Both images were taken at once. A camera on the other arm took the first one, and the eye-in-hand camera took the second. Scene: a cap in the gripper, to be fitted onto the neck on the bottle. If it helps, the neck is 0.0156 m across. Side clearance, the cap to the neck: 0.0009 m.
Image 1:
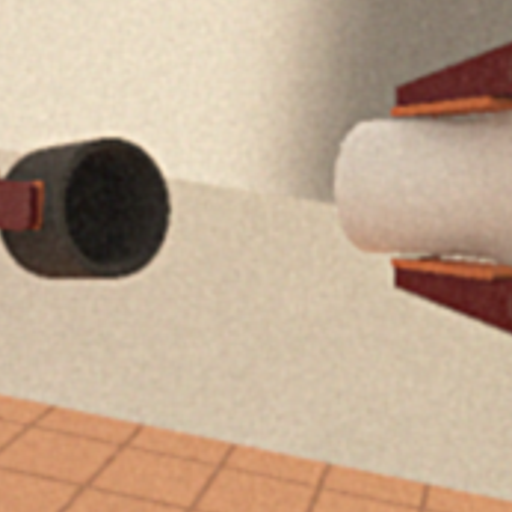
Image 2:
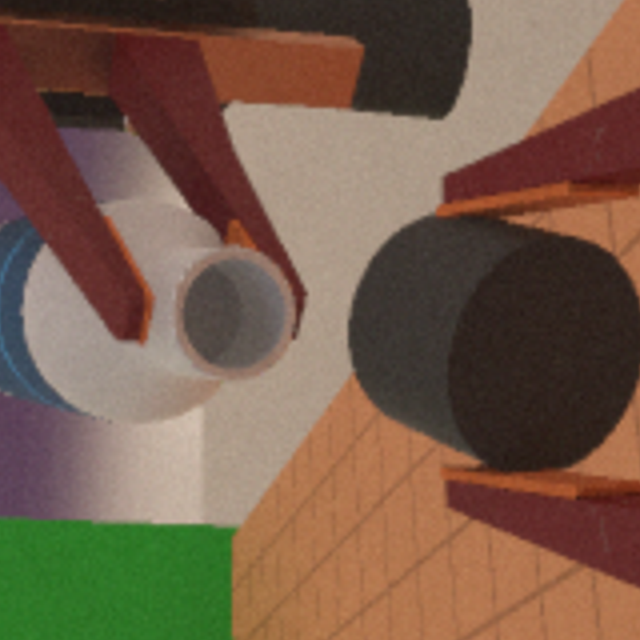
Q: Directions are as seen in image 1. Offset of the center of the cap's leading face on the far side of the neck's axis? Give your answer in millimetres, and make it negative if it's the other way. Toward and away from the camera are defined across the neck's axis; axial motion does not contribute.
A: 0.2
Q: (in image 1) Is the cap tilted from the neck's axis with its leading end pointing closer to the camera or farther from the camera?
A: Closer
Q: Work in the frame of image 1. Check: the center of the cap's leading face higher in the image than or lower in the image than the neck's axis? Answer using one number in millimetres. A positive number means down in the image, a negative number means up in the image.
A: 3.2
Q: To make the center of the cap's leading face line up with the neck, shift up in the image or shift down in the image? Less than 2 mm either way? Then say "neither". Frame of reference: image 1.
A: Up
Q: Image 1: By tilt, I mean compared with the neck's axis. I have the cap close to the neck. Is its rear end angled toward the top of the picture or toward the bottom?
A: Bottom
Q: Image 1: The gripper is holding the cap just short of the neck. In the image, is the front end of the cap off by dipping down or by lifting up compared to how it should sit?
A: up
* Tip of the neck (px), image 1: [368, 186]
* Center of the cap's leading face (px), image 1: [116, 207]
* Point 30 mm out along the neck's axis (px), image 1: [178, 185]
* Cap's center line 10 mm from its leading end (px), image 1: [76, 210]
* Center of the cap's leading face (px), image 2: [442, 320]
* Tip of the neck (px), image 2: [234, 314]
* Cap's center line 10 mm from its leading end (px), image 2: [508, 343]
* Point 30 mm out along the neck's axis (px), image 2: [352, 317]
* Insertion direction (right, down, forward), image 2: [-0.43, -0.01, 0.90]
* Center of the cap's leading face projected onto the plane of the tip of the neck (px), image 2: [260, 315]
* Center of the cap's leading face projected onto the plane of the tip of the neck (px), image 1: [368, 213]
